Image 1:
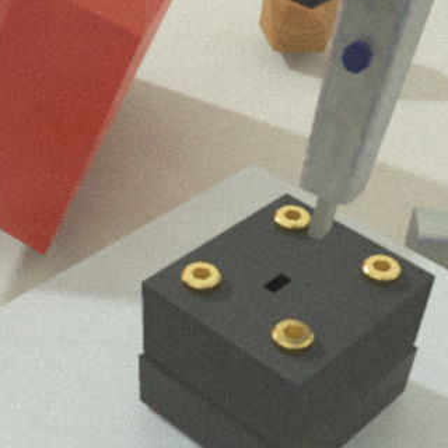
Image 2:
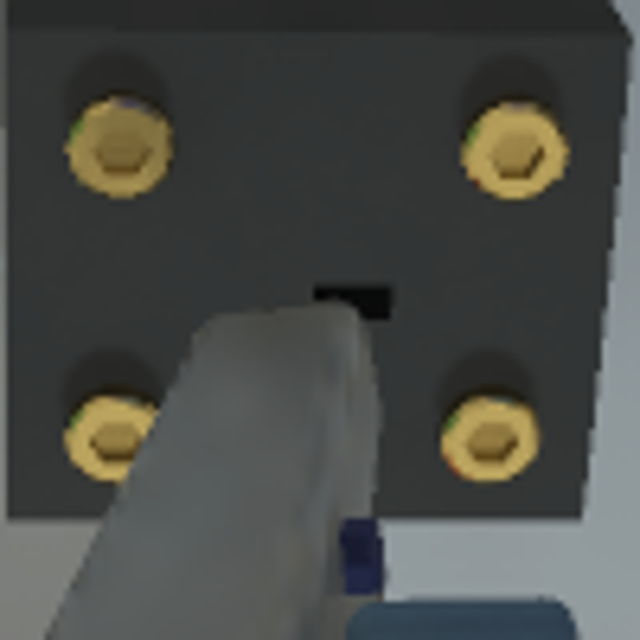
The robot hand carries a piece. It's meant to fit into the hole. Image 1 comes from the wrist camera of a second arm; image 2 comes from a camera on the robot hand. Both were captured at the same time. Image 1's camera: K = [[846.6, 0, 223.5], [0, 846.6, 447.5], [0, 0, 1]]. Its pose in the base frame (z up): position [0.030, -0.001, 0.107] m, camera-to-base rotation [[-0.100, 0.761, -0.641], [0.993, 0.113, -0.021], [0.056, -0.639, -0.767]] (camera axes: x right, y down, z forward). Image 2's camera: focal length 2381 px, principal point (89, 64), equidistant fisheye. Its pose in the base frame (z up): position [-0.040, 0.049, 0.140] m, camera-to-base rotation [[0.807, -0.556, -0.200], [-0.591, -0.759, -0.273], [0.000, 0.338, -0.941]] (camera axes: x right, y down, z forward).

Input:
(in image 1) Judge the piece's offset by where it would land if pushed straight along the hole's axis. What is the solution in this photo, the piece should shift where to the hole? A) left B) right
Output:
A
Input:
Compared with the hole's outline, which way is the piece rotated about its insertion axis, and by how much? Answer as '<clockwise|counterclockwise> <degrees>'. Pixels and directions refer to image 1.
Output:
counterclockwise 13
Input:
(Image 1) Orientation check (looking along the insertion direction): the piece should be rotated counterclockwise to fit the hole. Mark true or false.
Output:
False
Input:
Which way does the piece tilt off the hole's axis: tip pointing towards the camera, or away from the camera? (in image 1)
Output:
Towards
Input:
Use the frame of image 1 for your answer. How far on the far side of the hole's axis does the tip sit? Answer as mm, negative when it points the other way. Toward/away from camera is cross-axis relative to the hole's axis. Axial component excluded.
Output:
0.9
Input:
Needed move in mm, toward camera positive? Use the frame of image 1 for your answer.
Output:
0.9 mm
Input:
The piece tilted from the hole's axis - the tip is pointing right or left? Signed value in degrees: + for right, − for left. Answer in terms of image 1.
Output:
-7
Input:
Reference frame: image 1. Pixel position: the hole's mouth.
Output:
(277, 283)
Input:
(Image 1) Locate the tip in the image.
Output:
(318, 232)
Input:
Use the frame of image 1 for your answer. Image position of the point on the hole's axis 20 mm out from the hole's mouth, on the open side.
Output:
(295, 145)
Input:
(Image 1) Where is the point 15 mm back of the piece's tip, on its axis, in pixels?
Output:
(353, 114)
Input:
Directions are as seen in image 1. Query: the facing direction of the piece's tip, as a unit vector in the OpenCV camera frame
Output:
[-0.19, 0.73, 0.65]
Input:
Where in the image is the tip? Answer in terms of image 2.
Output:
(305, 318)
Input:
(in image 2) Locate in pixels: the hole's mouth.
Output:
(352, 302)
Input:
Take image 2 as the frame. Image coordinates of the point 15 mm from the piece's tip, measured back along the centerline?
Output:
(259, 478)
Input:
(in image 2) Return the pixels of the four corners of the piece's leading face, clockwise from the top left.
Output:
(263, 305), (341, 296), (347, 330), (270, 339)
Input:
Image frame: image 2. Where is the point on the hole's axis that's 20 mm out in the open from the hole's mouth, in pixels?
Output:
(400, 509)
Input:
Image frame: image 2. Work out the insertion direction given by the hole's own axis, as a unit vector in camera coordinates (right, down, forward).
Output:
[0.00, -0.34, 0.94]
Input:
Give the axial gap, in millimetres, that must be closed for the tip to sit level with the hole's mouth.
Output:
8.0 mm
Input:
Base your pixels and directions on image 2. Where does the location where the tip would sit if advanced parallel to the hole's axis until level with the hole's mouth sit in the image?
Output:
(291, 245)
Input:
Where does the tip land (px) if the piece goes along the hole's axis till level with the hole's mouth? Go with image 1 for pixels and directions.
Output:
(310, 283)
